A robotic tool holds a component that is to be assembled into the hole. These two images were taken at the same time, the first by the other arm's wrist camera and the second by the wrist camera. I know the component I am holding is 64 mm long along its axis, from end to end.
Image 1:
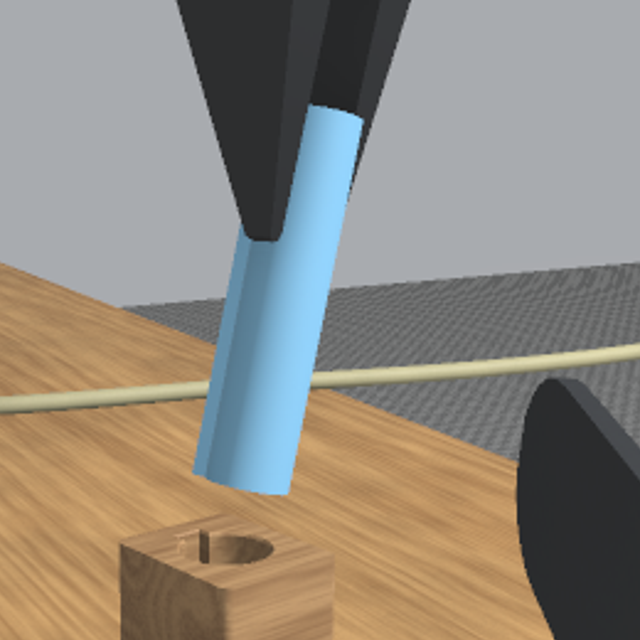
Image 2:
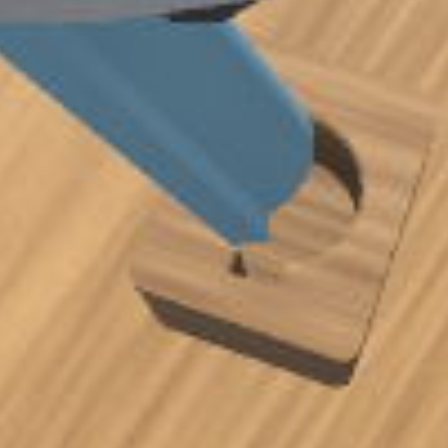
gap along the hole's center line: 10.4 mm
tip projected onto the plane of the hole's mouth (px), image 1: [245, 542]
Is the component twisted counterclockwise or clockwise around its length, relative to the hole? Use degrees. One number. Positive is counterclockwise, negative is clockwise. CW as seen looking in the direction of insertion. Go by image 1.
26
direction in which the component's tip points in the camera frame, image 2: [0.25, 0.36, 0.90]
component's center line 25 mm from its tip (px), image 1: [274, 342]
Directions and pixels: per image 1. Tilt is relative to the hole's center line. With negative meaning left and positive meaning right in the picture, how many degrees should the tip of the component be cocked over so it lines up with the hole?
11°
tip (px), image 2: [243, 150]
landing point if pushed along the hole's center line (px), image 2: [247, 172]
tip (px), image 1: [246, 485]
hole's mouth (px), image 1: [225, 548]
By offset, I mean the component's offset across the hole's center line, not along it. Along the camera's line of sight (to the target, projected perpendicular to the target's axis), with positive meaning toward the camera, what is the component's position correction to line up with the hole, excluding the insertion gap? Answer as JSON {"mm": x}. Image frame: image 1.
{"mm": 2.8}
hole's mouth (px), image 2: [287, 189]
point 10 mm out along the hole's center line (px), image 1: [225, 492]
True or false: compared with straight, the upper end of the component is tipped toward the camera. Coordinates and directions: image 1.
False
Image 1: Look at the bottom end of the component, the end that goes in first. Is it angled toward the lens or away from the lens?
toward
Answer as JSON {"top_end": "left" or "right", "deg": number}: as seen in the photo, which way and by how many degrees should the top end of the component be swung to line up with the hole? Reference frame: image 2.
{"top_end": "right", "deg": 14}
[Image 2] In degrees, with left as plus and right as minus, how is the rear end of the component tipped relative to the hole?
+14°
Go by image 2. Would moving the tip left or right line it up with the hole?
right
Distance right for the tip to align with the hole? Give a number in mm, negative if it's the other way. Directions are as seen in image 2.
4.2
